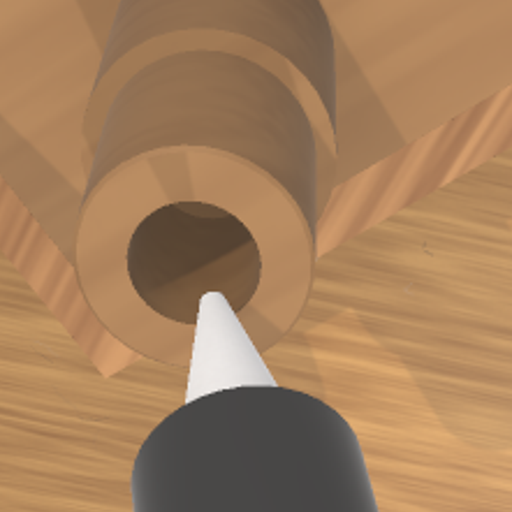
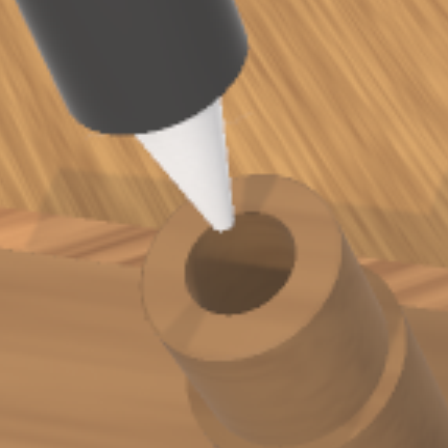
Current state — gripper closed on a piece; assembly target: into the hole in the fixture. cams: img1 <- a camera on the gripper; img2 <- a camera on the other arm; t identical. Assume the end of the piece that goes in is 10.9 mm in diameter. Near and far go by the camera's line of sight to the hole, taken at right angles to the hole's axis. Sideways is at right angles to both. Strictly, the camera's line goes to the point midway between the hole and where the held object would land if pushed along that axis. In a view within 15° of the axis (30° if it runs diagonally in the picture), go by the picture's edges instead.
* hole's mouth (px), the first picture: (194, 264)
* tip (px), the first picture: (212, 302)
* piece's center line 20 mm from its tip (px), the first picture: (242, 451)
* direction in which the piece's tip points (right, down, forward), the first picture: [-0.18, -0.72, 0.67]
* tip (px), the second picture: (223, 222)
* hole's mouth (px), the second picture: (240, 262)
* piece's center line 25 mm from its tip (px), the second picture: (151, 53)
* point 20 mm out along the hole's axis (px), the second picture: (182, 167)
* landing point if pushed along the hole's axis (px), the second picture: (237, 245)
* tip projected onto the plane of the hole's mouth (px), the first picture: (215, 275)
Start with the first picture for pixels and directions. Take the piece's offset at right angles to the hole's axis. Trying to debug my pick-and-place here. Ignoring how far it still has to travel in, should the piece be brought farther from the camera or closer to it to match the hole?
Closer
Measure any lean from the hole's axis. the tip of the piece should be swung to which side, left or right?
right
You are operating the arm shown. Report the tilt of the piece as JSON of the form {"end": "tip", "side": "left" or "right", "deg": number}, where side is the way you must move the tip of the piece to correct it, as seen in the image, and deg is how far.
{"end": "tip", "side": "right", "deg": 10}
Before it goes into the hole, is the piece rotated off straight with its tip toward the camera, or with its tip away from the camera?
It's rotated with its tip toward the camera.
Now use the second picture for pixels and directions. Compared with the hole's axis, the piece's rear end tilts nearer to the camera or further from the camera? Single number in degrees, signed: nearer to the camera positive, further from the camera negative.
-11
